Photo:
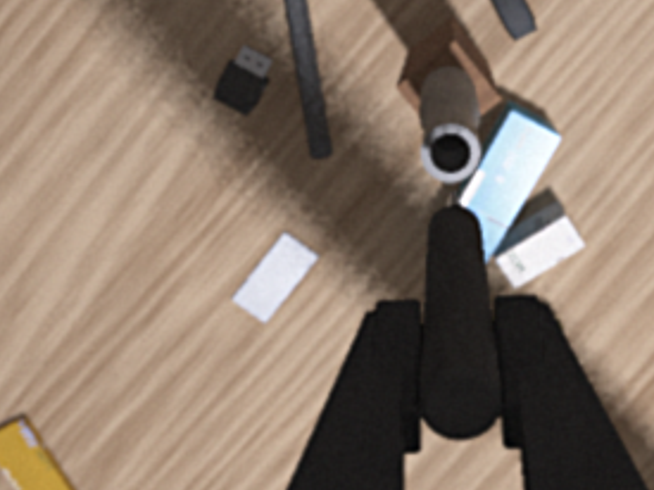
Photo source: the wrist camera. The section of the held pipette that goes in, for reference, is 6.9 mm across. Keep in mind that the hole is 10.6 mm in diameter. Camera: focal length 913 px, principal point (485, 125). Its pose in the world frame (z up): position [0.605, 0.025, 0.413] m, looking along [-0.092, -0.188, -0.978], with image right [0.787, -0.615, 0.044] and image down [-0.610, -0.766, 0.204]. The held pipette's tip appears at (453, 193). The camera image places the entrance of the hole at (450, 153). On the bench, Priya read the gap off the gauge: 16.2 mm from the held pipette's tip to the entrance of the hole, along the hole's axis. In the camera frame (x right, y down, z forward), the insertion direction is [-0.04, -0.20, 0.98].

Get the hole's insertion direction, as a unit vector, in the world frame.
[0.00, 0.00, -1.00]
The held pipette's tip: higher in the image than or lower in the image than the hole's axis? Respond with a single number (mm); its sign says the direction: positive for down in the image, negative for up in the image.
6
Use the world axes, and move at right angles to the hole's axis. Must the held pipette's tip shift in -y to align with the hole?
No
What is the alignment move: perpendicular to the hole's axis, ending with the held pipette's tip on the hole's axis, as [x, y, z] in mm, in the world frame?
[3.1, 4.9, 0.0]
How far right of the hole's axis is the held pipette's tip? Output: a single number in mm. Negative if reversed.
1
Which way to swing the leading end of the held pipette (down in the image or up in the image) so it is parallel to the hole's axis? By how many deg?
Down, 1.9 degrees
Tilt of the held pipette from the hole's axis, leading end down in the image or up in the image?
Up
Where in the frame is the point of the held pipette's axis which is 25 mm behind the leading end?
(454, 229)
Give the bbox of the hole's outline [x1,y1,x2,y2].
[429, 132, 471, 173]
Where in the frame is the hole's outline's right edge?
(471, 152)
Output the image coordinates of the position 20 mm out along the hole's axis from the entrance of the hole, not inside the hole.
(451, 173)
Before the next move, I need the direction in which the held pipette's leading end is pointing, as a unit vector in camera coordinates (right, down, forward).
[-0.04, -0.24, 0.97]
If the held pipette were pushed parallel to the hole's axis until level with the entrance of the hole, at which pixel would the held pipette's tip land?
(452, 175)
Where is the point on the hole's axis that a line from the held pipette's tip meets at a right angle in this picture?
(450, 169)
